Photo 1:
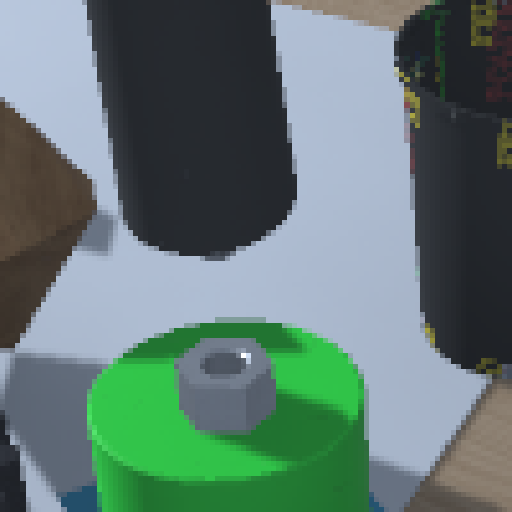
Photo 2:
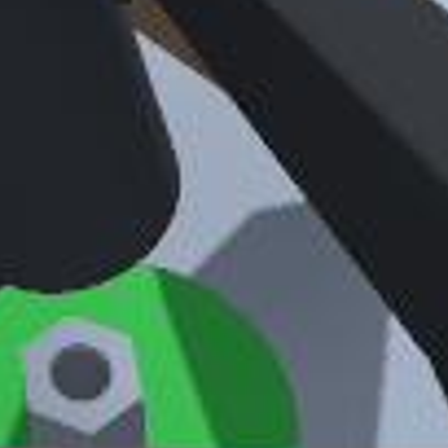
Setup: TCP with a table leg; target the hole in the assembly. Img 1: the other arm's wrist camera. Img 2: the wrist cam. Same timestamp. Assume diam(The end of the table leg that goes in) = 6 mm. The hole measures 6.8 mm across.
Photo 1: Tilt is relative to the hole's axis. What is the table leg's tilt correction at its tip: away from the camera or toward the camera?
The tip needs 10° toward the camera.
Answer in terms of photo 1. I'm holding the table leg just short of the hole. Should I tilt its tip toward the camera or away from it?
Toward the camera.
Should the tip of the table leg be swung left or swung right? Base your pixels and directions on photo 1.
It should be swung left.
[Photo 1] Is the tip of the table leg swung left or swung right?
It's swung right.
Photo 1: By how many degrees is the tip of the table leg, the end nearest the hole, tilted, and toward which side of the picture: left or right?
3° to the right
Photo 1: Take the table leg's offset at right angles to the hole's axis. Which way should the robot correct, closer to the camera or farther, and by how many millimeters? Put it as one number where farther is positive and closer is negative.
-1.8 mm
